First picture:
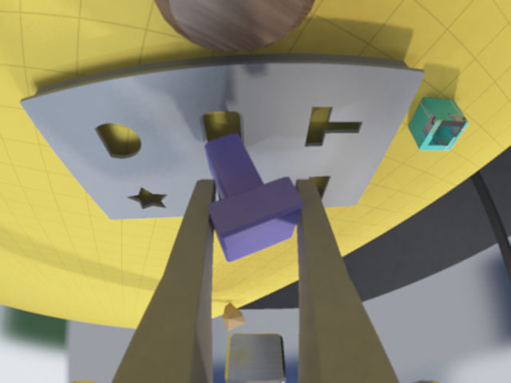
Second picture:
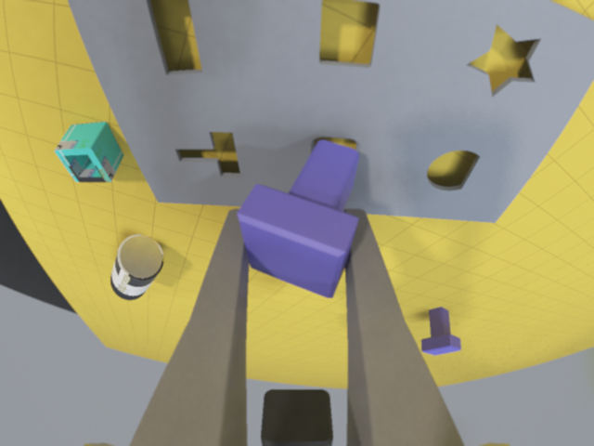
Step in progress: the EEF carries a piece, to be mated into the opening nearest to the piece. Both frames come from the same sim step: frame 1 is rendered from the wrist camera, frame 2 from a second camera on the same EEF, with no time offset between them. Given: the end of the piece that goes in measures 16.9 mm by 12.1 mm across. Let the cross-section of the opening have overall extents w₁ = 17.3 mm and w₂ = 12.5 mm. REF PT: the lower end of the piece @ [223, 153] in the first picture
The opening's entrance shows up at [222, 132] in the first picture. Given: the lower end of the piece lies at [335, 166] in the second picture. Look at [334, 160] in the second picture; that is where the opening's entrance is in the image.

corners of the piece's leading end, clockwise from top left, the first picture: [203, 143], [238, 131], [240, 162], [210, 172]
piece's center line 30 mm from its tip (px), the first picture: [258, 228]
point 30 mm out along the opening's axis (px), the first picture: [223, 208]
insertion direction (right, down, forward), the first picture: [-0.07, -0.85, 0.53]
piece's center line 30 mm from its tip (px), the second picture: [293, 252]
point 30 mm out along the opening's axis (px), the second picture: [333, 247]
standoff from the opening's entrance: 6.2 mm
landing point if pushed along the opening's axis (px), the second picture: [335, 151]
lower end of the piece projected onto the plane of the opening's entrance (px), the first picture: [223, 140]
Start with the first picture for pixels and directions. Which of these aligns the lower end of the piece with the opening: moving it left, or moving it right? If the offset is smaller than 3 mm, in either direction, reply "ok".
ok
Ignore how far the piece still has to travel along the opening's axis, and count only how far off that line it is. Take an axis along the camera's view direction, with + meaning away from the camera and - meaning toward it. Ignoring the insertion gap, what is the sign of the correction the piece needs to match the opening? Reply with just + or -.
-
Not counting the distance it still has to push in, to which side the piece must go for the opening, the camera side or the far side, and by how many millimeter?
To the camera side, 4.2 mm.
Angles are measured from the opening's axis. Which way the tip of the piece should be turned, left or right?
It should be turned to the right.
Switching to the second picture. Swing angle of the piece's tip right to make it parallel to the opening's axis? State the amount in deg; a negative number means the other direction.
-19
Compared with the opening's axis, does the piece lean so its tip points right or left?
right
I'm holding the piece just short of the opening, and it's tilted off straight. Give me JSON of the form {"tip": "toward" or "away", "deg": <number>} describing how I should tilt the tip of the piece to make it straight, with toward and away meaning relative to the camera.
{"tip": "toward", "deg": 4}
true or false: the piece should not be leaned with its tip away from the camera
true
